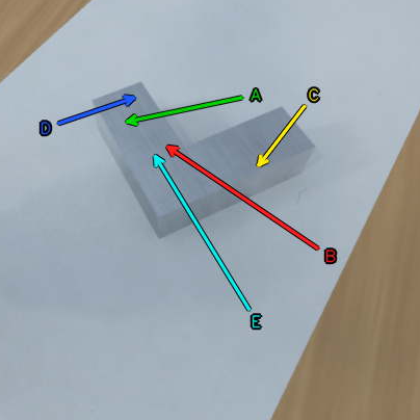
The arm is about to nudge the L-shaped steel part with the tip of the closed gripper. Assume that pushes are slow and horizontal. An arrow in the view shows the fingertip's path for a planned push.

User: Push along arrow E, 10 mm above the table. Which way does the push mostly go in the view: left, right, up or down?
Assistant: up

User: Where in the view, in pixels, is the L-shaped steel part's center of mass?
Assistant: (190, 159)

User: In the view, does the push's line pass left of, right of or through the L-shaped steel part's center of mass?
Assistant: Left of it

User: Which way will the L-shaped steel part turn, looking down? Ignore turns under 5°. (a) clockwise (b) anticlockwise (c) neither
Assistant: a
